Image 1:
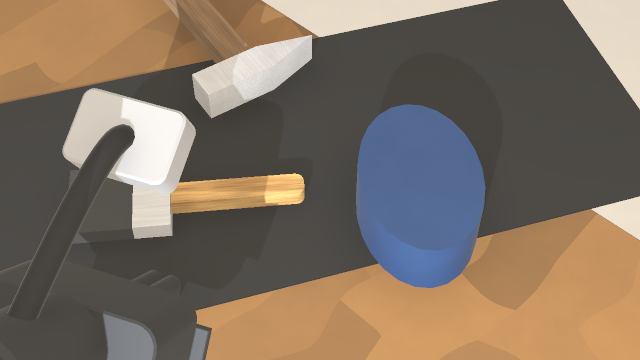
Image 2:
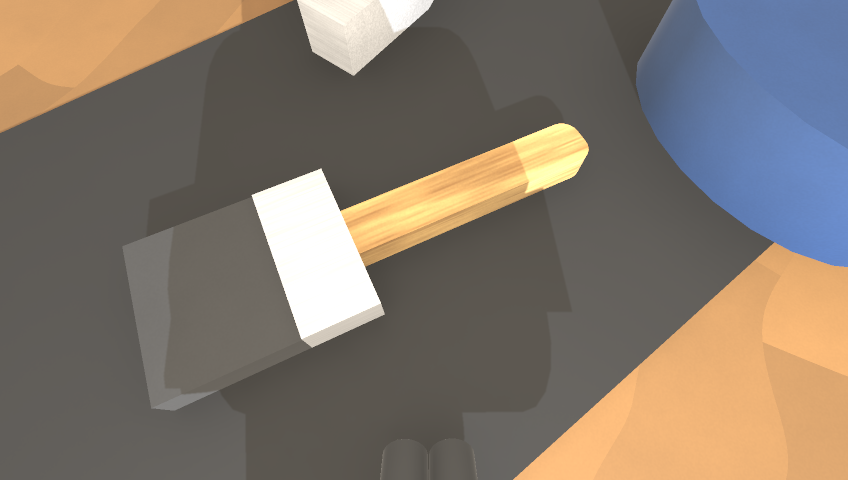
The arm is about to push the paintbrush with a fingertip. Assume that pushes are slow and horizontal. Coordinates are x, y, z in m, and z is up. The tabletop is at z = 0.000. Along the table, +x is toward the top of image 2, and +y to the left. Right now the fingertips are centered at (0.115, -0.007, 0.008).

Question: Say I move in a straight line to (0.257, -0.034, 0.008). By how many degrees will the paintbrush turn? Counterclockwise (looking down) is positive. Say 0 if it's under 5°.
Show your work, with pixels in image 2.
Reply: The push goes from (428, 461) to (491, 81).
In image 2, it goes mostly up.
The center of mass is at (334, 246).
The push's line passes right of the center of mass.
Pushing up, right of the center of mass, turns it counterclockwise.
Answer: 29
